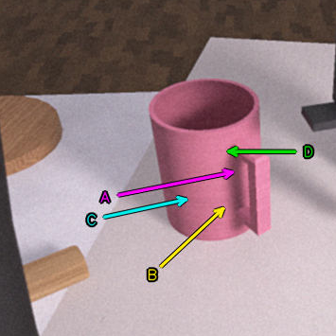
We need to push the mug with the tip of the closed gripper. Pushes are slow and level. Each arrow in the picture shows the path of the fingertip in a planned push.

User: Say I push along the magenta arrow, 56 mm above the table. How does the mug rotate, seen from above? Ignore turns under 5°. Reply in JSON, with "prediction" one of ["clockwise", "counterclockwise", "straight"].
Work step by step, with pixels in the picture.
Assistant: The push goes from (118, 195) to (232, 172).
In the picture, it goes mostly right.
The center of mass is at (215, 170). Projected to the push's height, it's at (214, 156).
The push's line passes below the center of mass.
Pushing right, below the center of mass, turns it counterclockwise.
Answer: {"prediction": "counterclockwise"}
